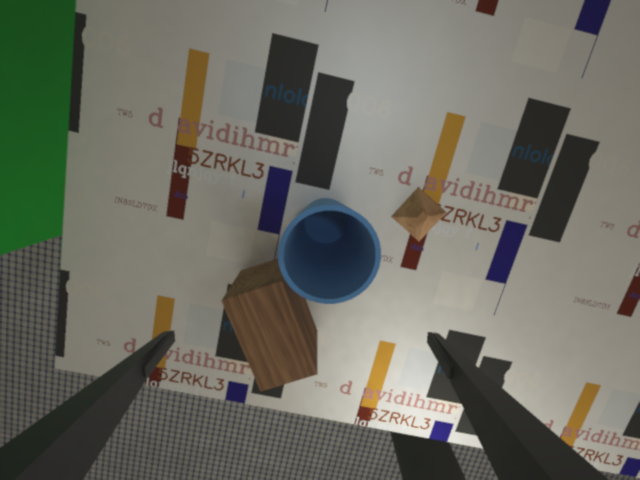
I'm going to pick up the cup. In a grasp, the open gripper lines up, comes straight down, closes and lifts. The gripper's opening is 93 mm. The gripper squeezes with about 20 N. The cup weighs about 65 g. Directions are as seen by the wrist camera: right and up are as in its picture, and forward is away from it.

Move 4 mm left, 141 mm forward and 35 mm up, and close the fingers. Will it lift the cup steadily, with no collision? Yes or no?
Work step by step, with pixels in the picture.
Open fingertips: [244, 240] and [366, 241]
Their height above the table: 69 mm
Way in: a finger hits the cup at [376, 255].
Answer: No
